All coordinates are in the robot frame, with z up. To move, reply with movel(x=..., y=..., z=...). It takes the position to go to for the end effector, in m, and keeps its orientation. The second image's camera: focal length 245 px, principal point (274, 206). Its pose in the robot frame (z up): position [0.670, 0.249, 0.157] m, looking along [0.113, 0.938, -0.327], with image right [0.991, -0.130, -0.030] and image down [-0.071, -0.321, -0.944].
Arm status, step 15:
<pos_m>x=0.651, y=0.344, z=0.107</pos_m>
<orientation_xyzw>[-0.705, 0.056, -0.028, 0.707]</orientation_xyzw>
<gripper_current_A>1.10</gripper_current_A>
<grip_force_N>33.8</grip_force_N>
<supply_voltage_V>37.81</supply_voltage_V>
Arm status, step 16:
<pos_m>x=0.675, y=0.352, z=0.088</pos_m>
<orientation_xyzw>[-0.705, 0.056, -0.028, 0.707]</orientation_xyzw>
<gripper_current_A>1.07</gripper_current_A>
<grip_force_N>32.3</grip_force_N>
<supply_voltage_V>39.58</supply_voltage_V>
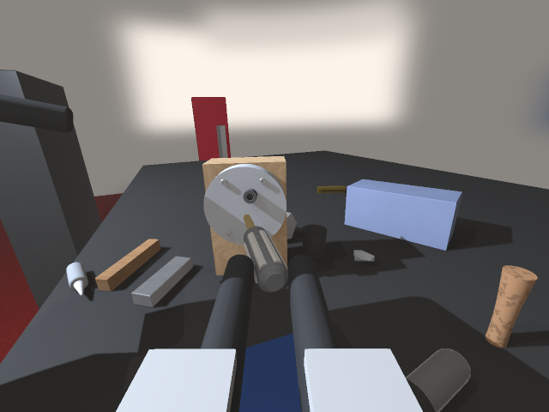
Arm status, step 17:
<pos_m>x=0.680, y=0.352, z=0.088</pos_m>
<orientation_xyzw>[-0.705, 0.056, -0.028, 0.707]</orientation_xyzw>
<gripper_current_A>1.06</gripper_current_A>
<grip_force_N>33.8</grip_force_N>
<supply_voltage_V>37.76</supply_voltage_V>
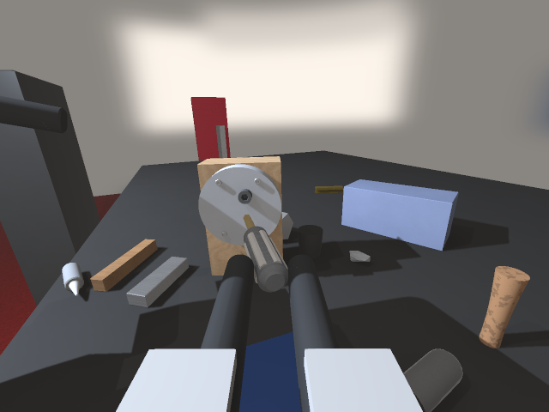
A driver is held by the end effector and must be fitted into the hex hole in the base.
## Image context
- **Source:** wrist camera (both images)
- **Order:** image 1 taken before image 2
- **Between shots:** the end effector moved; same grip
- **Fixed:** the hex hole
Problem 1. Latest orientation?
[-0.705, 0.056, -0.028, 0.707]

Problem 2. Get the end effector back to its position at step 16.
movel(x=0.675, y=0.352, z=0.088)
